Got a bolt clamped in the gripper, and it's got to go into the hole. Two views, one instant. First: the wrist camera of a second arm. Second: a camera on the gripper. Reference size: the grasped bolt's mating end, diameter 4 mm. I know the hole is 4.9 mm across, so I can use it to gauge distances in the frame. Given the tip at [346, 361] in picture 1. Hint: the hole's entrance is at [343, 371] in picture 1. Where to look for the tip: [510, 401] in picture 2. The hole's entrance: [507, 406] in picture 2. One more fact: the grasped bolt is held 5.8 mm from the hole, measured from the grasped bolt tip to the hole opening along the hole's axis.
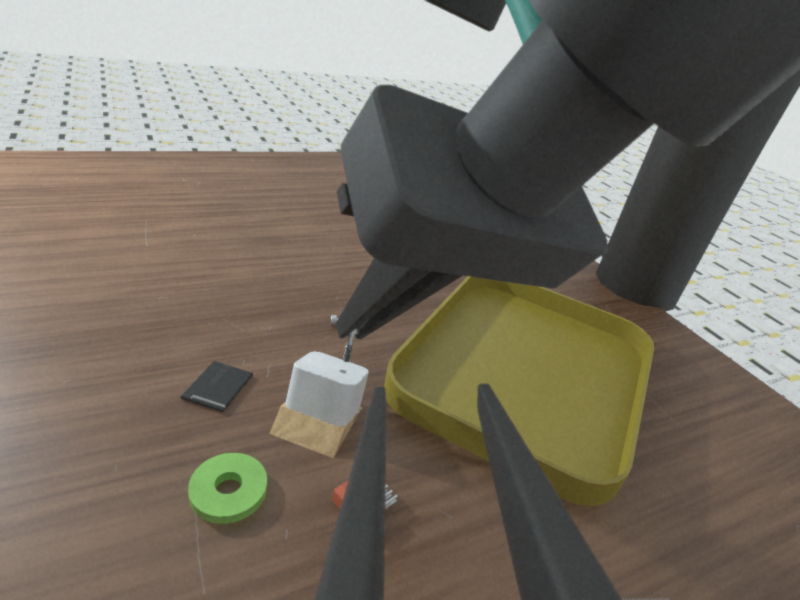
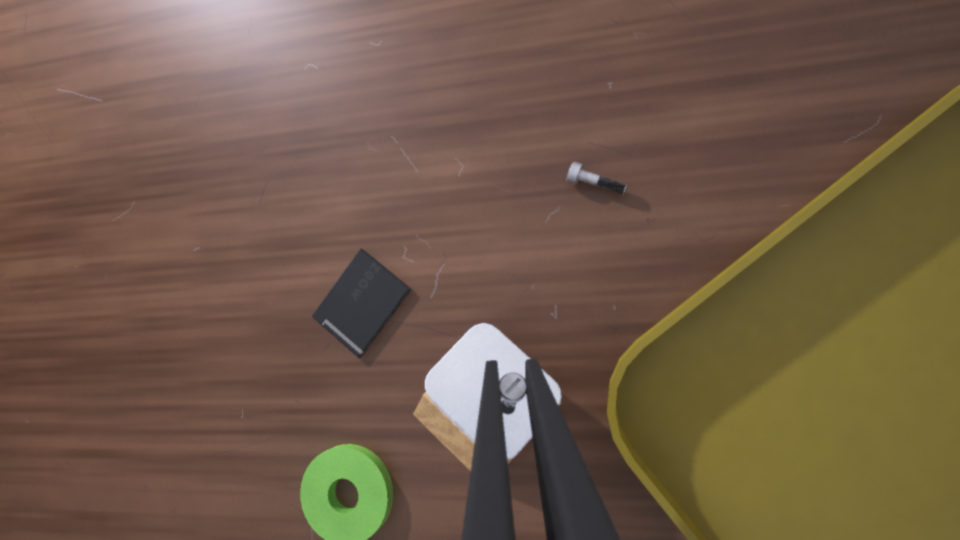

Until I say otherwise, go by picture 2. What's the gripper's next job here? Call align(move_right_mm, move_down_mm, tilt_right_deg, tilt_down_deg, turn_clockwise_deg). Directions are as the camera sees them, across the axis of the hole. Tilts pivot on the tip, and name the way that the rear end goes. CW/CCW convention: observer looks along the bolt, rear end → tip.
align(-0.5, 0.9, 0, 4, 0)
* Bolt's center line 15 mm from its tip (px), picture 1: [351, 335]
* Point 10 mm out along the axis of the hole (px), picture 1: [347, 354]
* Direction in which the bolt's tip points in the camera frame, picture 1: [-0.21, 0.96, 0.18]
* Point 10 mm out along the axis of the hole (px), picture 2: [509, 402]
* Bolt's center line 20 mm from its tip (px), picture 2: [512, 386]
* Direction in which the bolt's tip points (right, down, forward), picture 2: [0.01, 0.41, 0.91]
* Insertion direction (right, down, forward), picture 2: [0.01, 0.34, 0.94]
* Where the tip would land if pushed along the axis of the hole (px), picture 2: [509, 403]
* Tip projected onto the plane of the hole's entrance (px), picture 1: [343, 370]
